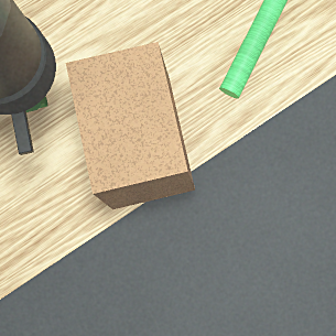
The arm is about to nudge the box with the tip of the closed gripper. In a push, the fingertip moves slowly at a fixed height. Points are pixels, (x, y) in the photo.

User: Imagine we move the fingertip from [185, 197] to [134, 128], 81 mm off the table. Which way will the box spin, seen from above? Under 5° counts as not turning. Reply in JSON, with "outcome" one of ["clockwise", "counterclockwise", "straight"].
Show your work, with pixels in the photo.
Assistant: In the photo, it goes mostly up.
The center of mass is at [134, 130]. Projected to the push's height, it's at [127, 118].
The push's line passes through the center of mass.
Pushing up, through the center of mass, slides it with almost no turn.
Answer: {"outcome": "straight"}
